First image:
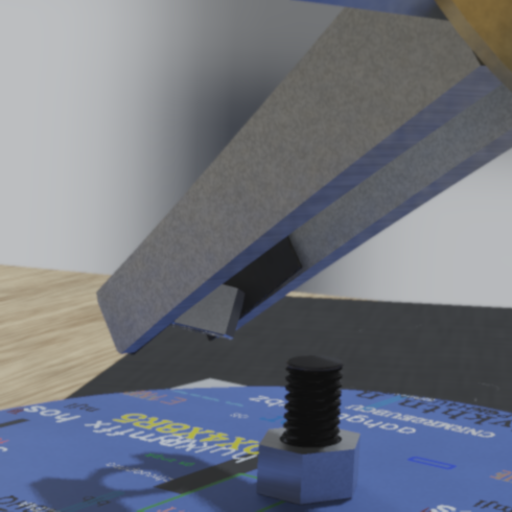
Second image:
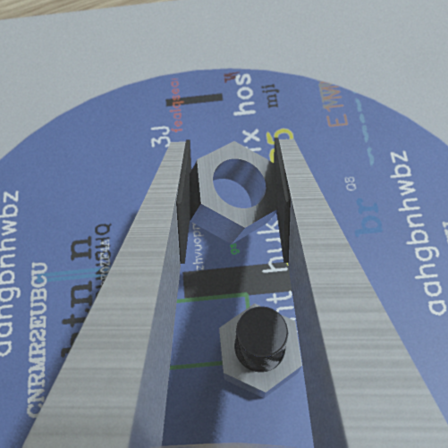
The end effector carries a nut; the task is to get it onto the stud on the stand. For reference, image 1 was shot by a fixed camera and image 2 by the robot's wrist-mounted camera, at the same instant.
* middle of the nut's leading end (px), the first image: [184, 327]
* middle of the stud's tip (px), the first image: [315, 361]
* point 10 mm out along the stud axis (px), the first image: [318, 303]
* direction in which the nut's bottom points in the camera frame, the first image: [-0.22, 0.94, -0.25]
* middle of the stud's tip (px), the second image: [262, 330]
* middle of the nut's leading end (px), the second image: [226, 202]
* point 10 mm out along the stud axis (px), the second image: [264, 316]
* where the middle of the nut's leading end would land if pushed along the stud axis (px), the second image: [226, 207]
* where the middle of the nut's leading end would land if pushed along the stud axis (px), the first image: [184, 342]

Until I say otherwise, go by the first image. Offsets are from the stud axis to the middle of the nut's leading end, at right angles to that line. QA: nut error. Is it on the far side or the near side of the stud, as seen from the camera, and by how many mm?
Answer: Far side, 13.8 mm

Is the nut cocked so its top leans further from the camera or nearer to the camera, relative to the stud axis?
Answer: further

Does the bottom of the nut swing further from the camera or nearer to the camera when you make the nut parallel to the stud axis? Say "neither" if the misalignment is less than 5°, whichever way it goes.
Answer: further

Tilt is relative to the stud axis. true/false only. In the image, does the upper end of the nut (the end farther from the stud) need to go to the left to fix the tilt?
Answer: true

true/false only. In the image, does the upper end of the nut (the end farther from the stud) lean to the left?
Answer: false

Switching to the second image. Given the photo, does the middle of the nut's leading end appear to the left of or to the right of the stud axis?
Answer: left
